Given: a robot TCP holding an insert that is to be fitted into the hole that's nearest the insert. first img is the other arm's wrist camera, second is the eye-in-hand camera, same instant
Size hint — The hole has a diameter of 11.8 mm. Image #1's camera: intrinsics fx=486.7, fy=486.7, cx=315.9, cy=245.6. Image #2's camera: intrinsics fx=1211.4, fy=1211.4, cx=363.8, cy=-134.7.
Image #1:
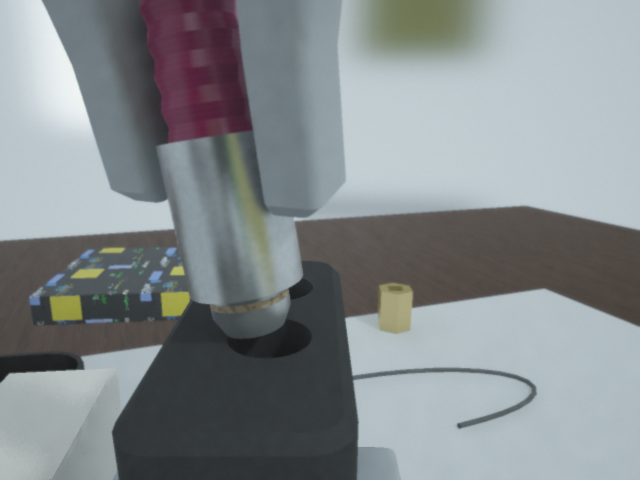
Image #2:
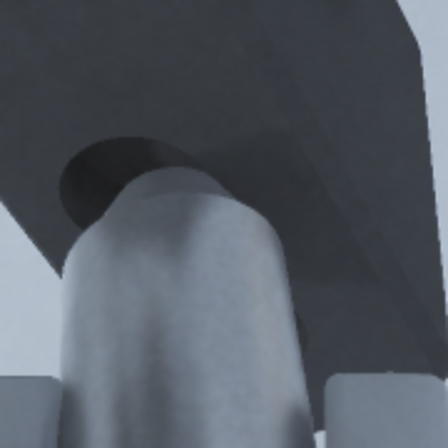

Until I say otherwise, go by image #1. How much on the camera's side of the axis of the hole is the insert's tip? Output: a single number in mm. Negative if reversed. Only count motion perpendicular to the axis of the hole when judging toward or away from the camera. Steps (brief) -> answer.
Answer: Image #1: leading end at (255, 325), hole at (269, 336)
Image #2: leading end at (170, 208), hole at (136, 194)
Let g be the gap along the axis, d the offset away from image #1's camera, and s the offset to the right in image #1
s ≈ -2.0 mm
In image #1 it looks 1.6 mm out along the axis: 0.89 g + 0.46 d + 0.01 s = 1.6
In image #2 it looks 2.8 mm across the axis (right is positive): 0.68 d - 0.74 s = 2.8
Solving: g = 0.8 mm, d = 1.9 mm
So: -1.9

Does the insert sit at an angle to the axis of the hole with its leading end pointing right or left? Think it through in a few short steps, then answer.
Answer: Leading end at (255, 325)
30 mm back along its center line: (213, 108)
If it were straight, that would be at (246, 105)
The difference has a component of 34.2 px left
At about 8.05 px/mm, that's 34.2 / 8.05 = 4.2 mm
Its rear end leans asin(4.2 / 30) = 8° that way, so its leading end points right
So: right

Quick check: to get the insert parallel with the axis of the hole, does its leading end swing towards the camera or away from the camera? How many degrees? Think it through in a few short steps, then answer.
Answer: If it were straight, the insert would be seen about 64° from end-on
It's seen about 69° from end-on
Its rear end leans 69 - 64 = 5° away from the camera, so its leading end points towards the camera
So: away, 5°
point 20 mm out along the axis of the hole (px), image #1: (265, 195)
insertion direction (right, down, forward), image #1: [0.00, 0.96, 0.30]
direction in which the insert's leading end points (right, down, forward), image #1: [0.15, 0.96, 0.23]
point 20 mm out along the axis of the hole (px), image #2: (91, 427)
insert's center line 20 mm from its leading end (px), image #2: (186, 442)
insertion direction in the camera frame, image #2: [-0.02, -0.50, 0.87]
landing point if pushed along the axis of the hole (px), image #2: (171, 200)
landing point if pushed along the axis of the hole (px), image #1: (255, 331)
